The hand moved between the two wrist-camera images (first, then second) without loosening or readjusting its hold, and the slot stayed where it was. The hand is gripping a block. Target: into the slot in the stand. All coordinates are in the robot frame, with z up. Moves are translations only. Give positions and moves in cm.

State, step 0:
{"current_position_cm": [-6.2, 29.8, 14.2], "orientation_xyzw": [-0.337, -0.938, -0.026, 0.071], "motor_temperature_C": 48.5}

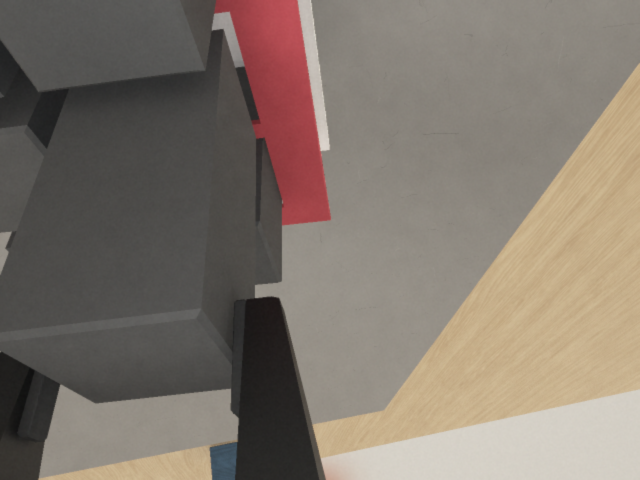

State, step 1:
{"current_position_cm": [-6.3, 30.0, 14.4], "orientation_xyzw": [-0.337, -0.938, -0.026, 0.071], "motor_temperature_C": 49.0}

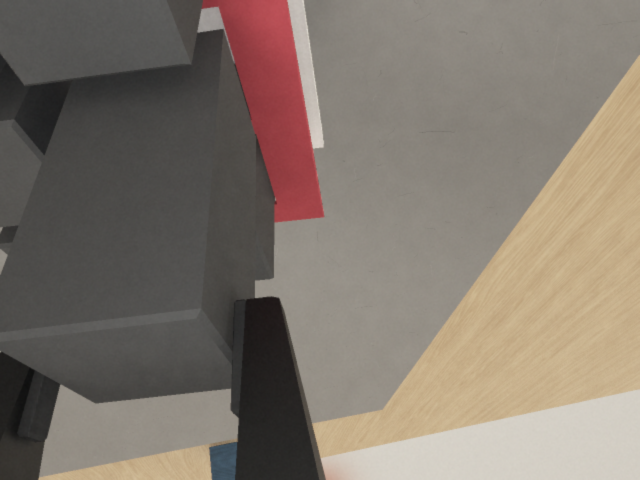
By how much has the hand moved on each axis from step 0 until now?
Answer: [-0.1, 0.2, 0.2]
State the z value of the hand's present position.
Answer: 14.4
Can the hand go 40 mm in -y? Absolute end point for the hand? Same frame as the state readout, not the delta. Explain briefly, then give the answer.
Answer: Now at [-6.3, 30.0, 14.4]
Move by [0.0, -4.0, 0.0]
x: -6.3 + 0.0 = -6.3
y: 30.0 - 4.0 = 26.0
z: 14.4 + 0.0 = 14.4
Final answer: [-6.3, 26.0, 14.4]
